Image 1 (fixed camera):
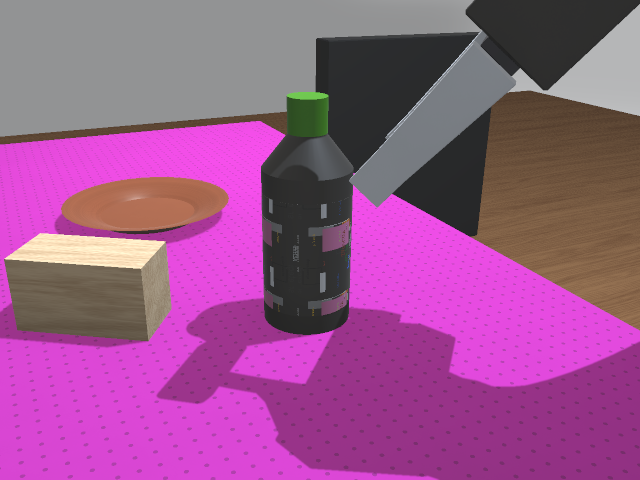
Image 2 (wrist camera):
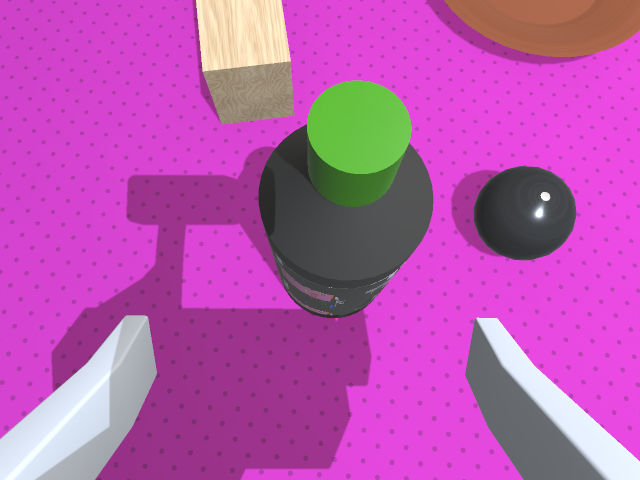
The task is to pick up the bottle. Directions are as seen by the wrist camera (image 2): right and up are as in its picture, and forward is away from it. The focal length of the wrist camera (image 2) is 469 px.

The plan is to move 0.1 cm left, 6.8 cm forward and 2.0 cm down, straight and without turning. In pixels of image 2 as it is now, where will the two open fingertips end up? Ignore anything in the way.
(202, 355) and (420, 356)

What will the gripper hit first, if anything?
Nothing

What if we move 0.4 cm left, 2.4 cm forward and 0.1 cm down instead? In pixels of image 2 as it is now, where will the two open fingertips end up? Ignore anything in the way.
(165, 334) and (438, 336)

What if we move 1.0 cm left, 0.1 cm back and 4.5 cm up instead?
(118, 203) and (438, 206)

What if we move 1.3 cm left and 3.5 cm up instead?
(110, 236) and (428, 238)

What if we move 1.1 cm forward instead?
(164, 338) and (459, 340)
